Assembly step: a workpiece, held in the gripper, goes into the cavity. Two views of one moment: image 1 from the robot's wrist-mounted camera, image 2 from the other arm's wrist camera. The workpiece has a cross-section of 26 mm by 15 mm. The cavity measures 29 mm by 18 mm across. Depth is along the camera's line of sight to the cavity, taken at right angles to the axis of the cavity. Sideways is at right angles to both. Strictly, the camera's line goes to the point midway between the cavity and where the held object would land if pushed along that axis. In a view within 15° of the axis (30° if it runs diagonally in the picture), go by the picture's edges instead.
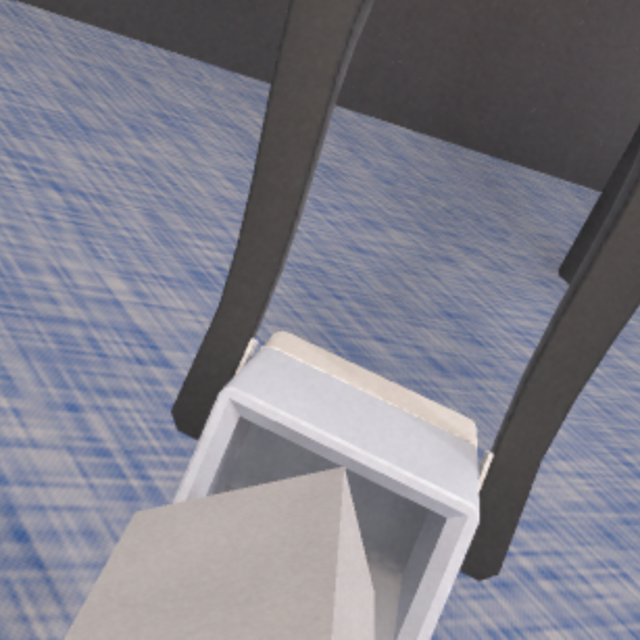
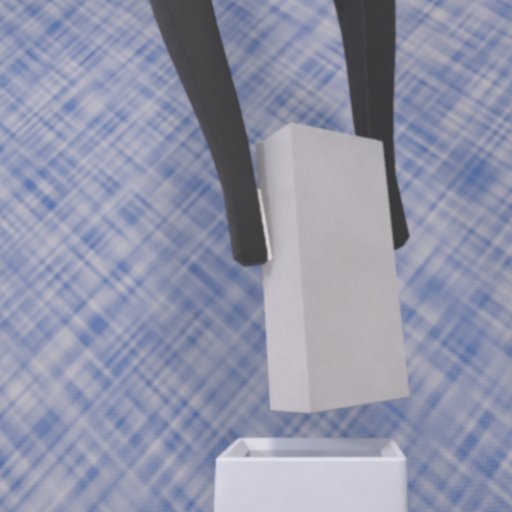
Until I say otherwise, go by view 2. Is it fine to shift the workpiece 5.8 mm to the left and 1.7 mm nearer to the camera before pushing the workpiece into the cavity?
Not yet. Tilt the workpiece's tail end 5° to the right, pivoting on its tip. Turn it 37° clockwise, as seen from its tail end. Then make that move, and slide it straight in.
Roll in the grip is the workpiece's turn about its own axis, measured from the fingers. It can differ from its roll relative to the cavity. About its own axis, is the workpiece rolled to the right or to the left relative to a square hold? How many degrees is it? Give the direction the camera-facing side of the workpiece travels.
right, 13°
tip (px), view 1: [253, 551]
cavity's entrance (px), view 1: [312, 536]
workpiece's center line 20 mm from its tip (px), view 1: [235, 624]
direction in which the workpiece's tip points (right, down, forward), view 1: [0.09, 0.06, 0.99]
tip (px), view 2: [341, 404]
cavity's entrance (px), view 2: [313, 447]
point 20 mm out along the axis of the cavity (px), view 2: [314, 348]
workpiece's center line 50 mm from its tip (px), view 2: [322, 180]
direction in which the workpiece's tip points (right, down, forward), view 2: [0.08, 0.98, -0.21]
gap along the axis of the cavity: 8.4 mm
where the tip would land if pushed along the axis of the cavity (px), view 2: [341, 445]
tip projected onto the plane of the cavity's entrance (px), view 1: [265, 528]
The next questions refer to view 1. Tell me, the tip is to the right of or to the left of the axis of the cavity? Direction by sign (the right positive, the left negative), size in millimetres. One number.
-5.8
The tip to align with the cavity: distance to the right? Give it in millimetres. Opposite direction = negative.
5.8
